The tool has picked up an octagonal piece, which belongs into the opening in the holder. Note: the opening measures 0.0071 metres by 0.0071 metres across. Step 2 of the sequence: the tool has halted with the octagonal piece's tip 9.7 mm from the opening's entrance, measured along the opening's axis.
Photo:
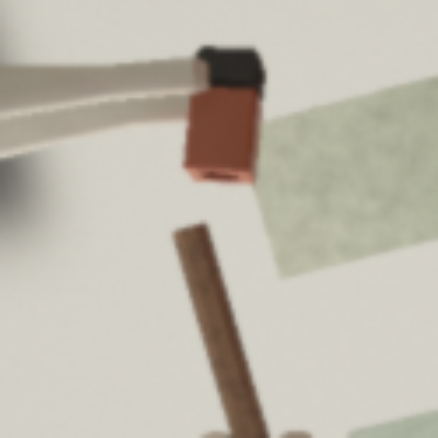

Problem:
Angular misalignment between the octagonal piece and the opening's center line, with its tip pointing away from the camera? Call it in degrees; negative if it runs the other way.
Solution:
-4

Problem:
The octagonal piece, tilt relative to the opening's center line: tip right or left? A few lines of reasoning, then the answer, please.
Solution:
Tip at (189, 227)
30 mm back along its center line: (234, 382)
If it were straight, that would be at (175, 389)
The difference has a component of 58.6 px right
At about 5.41 px/mm, that's 58.6 / 5.41 = 10.8 mm
Its back end leans asin(10.8 / 30) = 21° that way, so its tip points left
=> left

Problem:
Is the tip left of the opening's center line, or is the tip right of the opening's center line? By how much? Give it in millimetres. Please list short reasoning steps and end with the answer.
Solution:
Tip at (189, 227), opening at (220, 176)
Gap along the axis ≈ 9.7 mm
Pushed straight in, it lands at (194, 176)
Its miss has a component of 25.8 px left
Scale that way ≈ 5.38 px/mm
Offset = 25.8 / 5.38 = 4.8 mm
=> left, 4.8 mm

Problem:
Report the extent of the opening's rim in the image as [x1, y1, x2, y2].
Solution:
[200, 172, 239, 181]

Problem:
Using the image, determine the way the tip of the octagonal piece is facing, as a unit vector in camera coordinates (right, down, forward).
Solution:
[-0.28, -0.96, -0.08]
